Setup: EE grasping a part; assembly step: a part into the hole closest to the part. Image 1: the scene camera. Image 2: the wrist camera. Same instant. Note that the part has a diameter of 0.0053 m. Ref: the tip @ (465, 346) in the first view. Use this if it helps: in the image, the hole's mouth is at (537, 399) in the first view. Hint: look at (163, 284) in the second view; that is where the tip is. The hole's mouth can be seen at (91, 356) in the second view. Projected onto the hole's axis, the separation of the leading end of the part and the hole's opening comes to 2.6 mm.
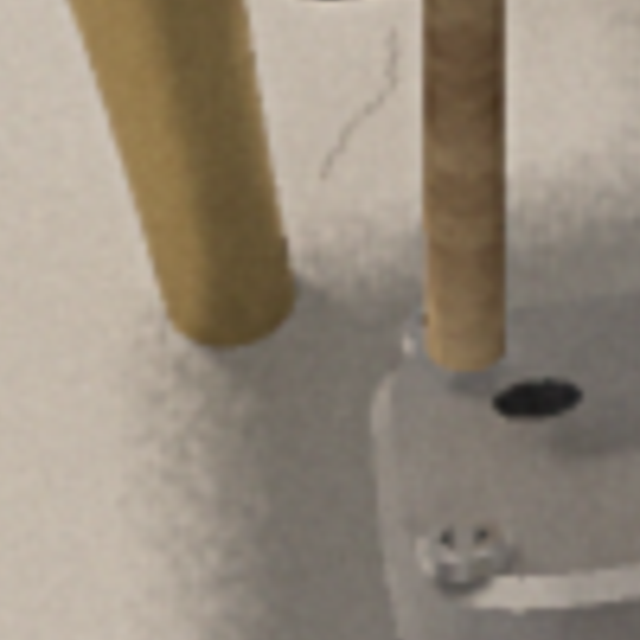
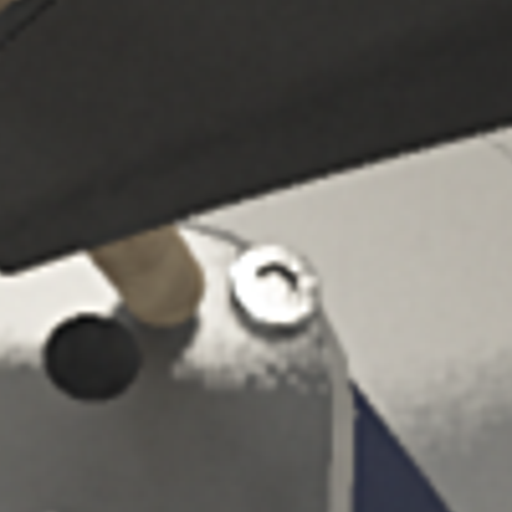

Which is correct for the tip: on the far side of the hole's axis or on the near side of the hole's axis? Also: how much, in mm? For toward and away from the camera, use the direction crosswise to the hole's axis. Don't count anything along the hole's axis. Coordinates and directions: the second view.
far side, 4 mm
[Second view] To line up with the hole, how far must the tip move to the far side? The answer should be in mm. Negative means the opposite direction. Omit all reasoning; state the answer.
-4
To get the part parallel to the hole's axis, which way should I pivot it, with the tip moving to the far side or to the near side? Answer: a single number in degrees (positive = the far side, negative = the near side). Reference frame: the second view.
-7
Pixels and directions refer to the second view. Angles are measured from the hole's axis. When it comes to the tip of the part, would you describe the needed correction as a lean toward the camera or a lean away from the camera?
Toward
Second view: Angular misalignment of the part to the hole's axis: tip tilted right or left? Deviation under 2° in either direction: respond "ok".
right
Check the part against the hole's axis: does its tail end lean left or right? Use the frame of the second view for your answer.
left
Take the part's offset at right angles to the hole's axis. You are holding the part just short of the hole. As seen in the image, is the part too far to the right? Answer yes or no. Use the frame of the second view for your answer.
Yes
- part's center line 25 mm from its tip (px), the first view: (463, 49)
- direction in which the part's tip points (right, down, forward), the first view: [-0.15, 0.71, 0.69]
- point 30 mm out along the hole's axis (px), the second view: (71, 95)
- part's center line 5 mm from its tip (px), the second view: (143, 256)
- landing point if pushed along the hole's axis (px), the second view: (163, 303)
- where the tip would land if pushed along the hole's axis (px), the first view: (471, 380)
